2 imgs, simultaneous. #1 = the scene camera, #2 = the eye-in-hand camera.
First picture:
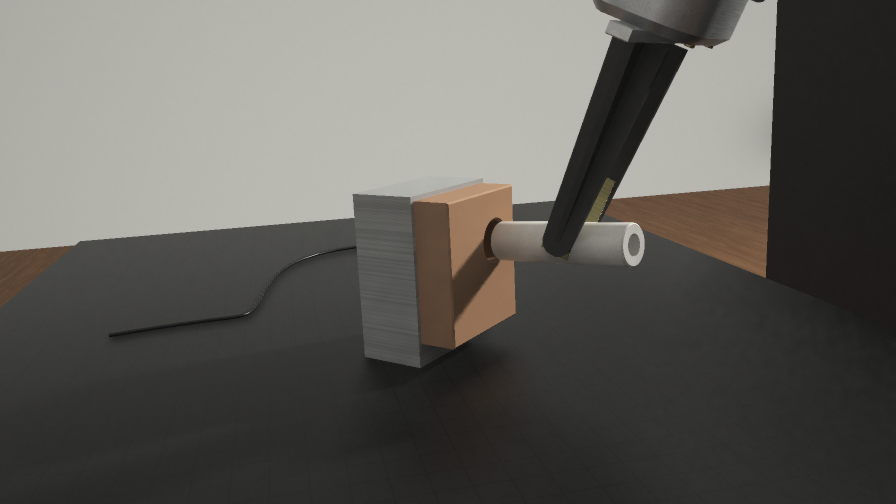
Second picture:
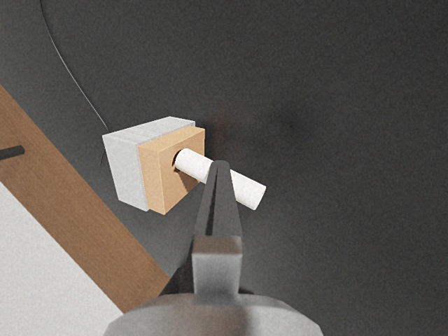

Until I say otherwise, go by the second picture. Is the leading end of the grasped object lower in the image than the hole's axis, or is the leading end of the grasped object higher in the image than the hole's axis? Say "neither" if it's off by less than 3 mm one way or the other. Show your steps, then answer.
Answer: Tip at (182, 158), hole at (180, 162)
Gap along the axis ≈ 2.9 mm
Pushed straight in, it lands at (180, 158)
Its miss has a component of 4.0 px toward the top of the picture
Scale that way ≈ 1.0 px/mm
Offset = 4.0 / 1.0 = 4.0 mm
So: higher
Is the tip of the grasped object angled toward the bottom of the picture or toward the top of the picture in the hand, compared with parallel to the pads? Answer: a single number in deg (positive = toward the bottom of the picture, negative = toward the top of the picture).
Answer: -11
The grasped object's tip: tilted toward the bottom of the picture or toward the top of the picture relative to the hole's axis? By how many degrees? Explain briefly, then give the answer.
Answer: Tip at (182, 158)
50 mm back along its center line: (226, 181)
If it were straight, that would be at (229, 171)
The difference has a component of 9.9 px toward the bottom of the picture
At about 1.11 px/mm, that's 9.9 / 1.11 = 8.9 mm
Its rear end leans asin(8.9 / 50) = 10° that way, so its tip points toward the top of the picture
So: up, 10 degrees
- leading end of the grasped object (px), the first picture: (503, 240)
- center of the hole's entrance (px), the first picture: (495, 240)
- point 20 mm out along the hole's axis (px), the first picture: (526, 243)
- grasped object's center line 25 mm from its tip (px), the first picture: (538, 242)
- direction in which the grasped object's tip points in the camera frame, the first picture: [-0.73, -0.03, 0.68]
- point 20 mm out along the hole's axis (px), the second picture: (197, 167)
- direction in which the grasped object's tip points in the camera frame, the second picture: [-0.85, -0.42, 0.31]
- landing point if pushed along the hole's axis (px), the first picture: (499, 240)
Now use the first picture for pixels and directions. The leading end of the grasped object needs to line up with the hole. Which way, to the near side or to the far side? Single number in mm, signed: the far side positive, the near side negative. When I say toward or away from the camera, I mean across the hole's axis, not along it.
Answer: -4.2
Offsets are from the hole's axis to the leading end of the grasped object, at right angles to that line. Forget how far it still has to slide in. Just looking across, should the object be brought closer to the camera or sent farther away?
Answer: closer
